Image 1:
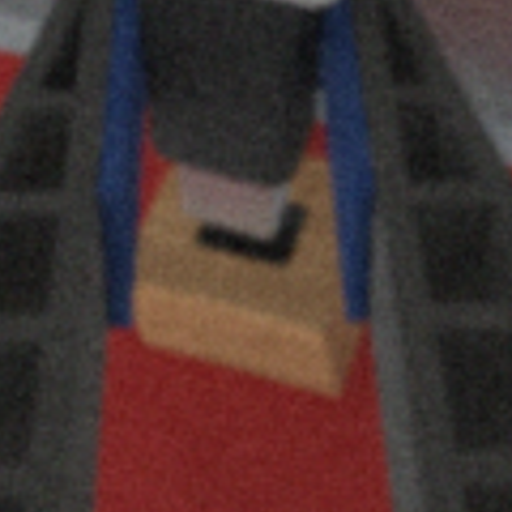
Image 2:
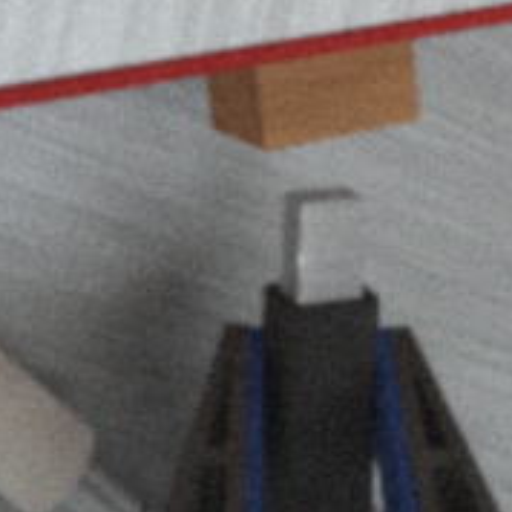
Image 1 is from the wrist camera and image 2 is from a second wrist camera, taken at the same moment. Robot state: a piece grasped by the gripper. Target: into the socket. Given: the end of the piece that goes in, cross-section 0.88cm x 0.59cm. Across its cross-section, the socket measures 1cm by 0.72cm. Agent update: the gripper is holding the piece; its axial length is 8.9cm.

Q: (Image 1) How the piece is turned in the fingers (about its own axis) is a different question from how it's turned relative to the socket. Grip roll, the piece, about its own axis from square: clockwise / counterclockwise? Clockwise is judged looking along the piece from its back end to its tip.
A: Clockwise
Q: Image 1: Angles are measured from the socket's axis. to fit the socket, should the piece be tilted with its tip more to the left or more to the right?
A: right
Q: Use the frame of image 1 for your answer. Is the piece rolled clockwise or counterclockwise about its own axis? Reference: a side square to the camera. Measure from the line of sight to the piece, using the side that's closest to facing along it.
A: Clockwise
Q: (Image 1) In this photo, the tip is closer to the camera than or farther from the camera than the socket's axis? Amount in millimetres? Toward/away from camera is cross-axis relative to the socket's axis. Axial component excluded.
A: Closer, 2 mm
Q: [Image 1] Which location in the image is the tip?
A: [236, 201]
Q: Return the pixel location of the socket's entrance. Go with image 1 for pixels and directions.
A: [251, 225]
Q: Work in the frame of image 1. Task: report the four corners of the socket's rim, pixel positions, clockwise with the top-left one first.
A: [217, 183], [312, 206], [287, 270], [191, 244]
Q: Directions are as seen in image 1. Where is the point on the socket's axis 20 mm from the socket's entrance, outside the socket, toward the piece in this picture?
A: [218, 109]
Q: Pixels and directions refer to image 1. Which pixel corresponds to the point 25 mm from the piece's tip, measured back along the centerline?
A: [232, 34]
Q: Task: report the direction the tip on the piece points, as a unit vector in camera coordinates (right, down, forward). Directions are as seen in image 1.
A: [0.00, 0.65, 0.76]
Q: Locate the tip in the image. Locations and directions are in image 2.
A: [324, 194]
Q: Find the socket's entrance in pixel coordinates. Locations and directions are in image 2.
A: [313, 126]
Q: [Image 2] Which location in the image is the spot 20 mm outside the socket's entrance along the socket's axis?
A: [331, 283]
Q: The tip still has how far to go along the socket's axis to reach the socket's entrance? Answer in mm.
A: 8 mm
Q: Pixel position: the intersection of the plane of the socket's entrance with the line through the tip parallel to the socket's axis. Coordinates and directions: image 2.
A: [317, 129]
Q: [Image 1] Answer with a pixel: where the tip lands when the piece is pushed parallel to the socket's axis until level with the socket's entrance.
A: [249, 245]
